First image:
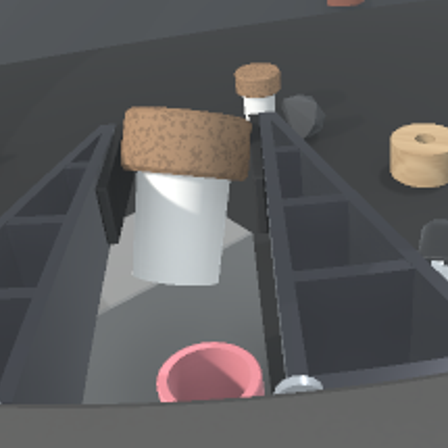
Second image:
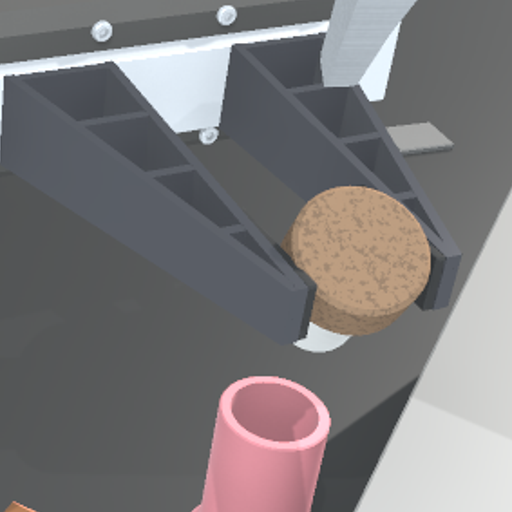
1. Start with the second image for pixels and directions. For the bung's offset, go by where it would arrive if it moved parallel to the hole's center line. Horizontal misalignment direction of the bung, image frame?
right

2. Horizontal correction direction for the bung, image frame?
left

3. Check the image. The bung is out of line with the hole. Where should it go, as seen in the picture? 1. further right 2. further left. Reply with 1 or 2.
2

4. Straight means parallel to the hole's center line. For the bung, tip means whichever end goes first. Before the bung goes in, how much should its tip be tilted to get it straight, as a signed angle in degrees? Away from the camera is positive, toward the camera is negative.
-30°

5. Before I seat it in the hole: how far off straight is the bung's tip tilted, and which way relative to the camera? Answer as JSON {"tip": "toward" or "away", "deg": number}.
{"tip": "away", "deg": 30}

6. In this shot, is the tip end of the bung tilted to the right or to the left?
It's tilted to the left.

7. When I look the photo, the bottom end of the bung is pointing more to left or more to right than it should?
left

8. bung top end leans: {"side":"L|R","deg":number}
{"side":"R","deg":11}
